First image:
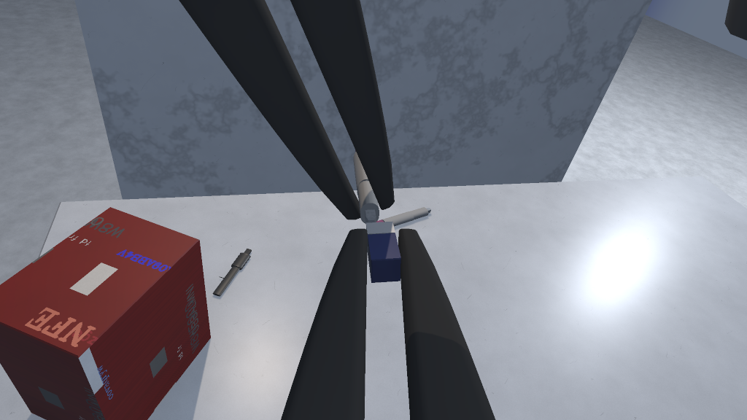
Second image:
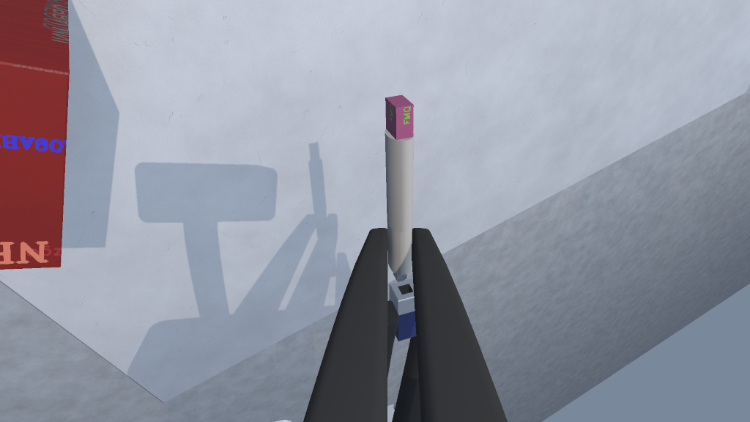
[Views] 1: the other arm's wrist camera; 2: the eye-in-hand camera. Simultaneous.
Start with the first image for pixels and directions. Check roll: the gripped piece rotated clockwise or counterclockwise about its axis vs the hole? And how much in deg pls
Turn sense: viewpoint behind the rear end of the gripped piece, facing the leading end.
Hard to tell from this view: somewhere between 10° clockwise and 18° counterclockwise. A closer look or another angle would help.
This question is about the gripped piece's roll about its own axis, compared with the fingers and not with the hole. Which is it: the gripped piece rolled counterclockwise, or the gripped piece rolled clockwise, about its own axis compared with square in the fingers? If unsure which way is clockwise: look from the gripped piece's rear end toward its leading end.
Counterclockwise
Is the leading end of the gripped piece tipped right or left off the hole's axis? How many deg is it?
0°
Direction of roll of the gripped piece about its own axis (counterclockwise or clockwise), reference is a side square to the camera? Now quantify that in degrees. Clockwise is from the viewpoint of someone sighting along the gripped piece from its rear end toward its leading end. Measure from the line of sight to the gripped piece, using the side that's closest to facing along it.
Can't tell exactly from this view: probably between 1° clockwise and 27° counterclockwise. A closer look or another angle would help.
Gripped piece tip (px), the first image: [371, 222]
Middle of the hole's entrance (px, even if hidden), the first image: [379, 232]
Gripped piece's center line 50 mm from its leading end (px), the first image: [362, 168]
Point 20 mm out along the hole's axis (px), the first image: [374, 206]
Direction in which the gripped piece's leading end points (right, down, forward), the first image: [0.09, 0.51, -0.85]
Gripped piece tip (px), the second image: [399, 279]
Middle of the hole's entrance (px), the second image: [405, 289]
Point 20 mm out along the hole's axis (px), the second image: [405, 250]
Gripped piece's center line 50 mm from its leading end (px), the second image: [399, 166]
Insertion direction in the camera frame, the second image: [0.03, 0.82, 0.57]
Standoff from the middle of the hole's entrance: 6.7 mm
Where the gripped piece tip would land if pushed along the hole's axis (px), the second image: [399, 291]
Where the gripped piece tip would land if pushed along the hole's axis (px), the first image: [372, 232]
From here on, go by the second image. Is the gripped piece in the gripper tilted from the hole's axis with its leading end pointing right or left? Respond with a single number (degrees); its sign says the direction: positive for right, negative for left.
0
